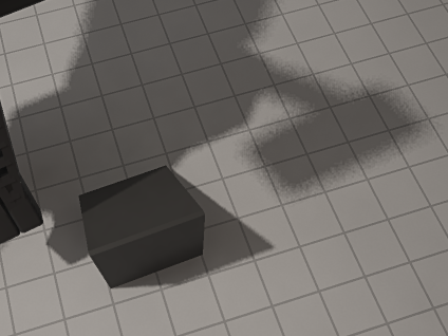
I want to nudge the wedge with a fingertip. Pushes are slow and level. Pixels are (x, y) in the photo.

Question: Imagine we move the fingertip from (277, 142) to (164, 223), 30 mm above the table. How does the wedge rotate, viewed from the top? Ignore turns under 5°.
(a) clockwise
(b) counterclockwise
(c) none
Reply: a
